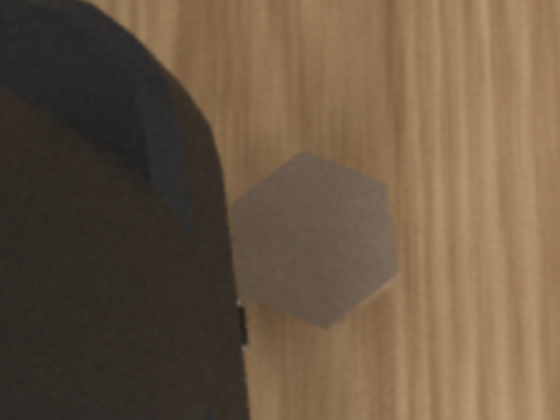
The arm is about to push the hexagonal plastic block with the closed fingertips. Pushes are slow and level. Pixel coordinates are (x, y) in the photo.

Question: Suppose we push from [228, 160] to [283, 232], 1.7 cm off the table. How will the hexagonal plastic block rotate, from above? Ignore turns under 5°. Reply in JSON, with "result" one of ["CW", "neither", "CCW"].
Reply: {"result": "CCW"}
